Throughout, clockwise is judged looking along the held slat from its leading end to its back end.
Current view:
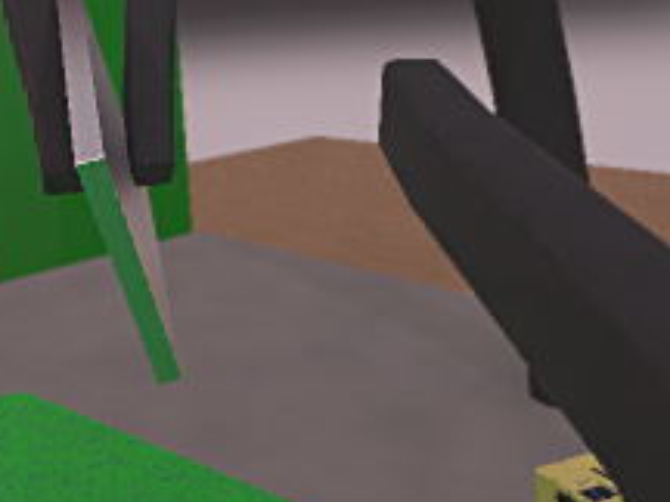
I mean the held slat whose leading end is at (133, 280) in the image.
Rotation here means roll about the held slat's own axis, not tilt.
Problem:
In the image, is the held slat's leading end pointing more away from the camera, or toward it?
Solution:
Toward

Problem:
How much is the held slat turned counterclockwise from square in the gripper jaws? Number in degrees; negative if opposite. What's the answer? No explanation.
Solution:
+13

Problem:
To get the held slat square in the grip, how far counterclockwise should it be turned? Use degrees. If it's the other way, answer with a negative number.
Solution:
-13
